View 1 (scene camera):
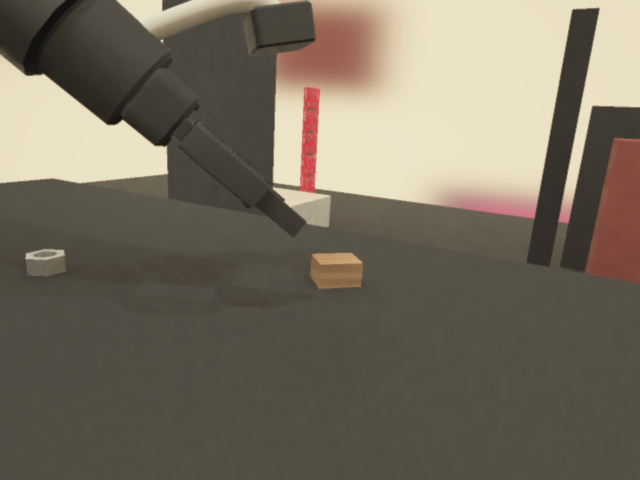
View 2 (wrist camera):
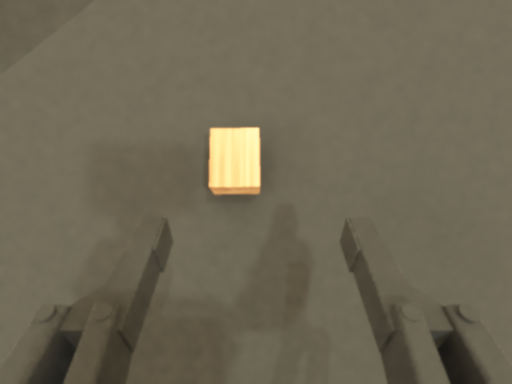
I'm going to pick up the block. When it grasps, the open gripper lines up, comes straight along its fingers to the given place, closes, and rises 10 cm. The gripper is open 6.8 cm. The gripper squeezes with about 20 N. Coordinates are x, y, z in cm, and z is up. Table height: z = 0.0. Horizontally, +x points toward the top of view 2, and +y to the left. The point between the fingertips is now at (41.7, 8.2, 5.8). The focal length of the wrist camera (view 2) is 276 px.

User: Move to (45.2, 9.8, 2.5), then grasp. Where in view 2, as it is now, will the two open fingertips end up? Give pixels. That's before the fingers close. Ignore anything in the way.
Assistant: (165, 168) and (291, 168)

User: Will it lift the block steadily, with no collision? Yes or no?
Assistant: No
